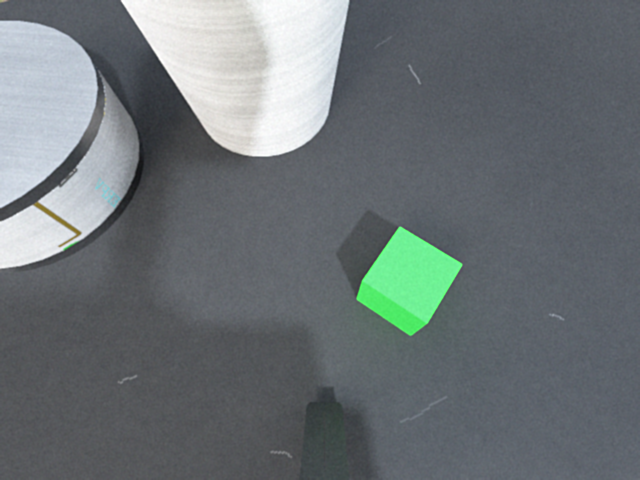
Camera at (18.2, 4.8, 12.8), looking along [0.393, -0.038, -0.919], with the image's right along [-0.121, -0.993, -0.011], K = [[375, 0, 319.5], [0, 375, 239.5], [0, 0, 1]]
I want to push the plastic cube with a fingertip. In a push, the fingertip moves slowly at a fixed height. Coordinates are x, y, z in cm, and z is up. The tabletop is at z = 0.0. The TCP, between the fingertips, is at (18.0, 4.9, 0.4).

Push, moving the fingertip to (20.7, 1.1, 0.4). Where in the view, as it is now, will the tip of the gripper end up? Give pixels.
(426, 303)

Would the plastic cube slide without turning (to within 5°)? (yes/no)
no
